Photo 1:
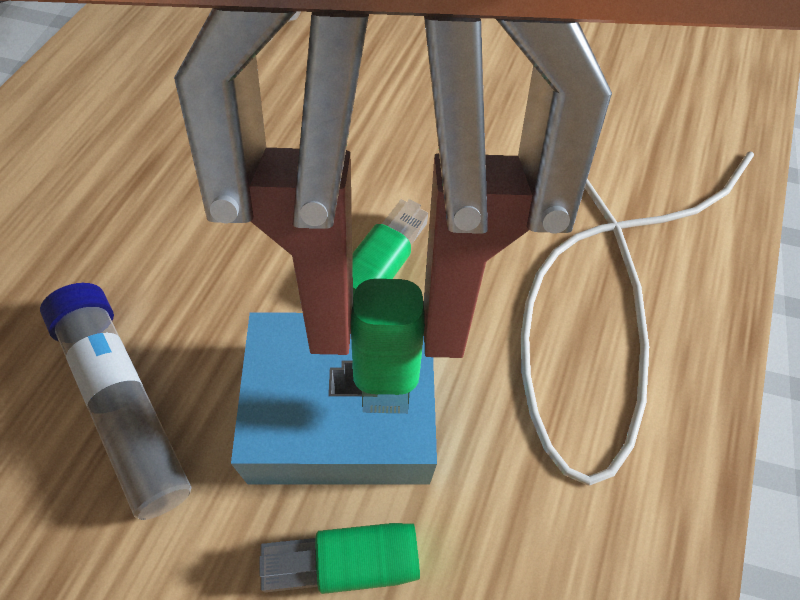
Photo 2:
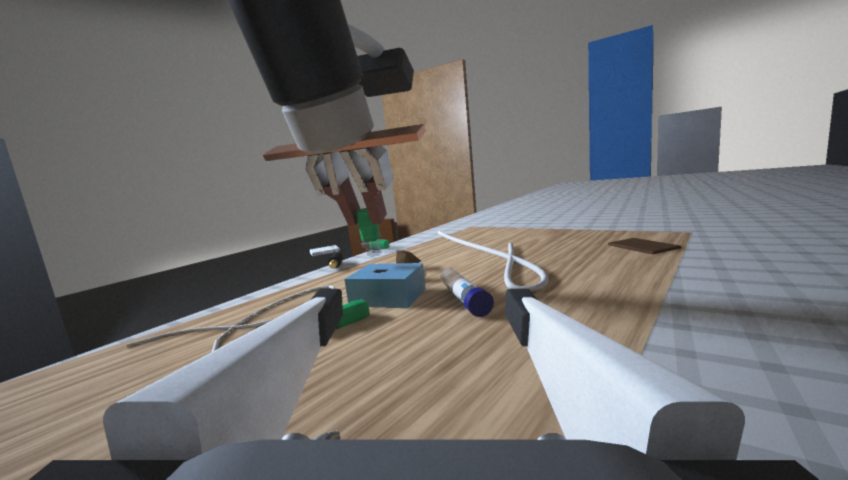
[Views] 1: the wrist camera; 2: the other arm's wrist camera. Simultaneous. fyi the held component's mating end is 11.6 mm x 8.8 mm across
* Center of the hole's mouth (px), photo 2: (380, 270)
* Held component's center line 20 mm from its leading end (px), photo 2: (370, 233)
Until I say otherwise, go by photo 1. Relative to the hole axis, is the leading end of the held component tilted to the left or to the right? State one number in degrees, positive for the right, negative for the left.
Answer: 0
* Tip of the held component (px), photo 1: (385, 402)
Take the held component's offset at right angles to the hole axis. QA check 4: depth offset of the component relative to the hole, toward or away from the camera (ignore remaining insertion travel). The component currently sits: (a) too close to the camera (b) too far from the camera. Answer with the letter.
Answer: a
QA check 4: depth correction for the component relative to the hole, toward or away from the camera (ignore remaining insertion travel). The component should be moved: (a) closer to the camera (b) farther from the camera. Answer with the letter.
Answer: b
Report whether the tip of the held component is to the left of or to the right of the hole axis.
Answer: Right
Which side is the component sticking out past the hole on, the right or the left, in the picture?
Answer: right
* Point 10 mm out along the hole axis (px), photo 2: (378, 259)
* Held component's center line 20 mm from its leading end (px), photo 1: (386, 359)
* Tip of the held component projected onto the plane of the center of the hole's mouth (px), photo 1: (384, 417)
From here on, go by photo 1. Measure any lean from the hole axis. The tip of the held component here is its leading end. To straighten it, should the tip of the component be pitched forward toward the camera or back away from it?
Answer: The tip should be pitched back away from the camera.
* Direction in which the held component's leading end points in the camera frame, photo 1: [-0.03, 0.62, 0.78]
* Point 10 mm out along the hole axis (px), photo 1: (352, 368)
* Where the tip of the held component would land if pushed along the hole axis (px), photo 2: (376, 267)
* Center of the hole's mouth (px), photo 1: (353, 382)
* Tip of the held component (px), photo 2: (374, 254)
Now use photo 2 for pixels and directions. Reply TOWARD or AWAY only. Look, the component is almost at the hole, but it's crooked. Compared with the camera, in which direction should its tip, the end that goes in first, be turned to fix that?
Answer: TOWARD
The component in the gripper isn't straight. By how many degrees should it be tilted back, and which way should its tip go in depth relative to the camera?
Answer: 9°, tip toward the camera
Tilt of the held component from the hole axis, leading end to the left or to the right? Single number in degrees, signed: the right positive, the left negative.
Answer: 4
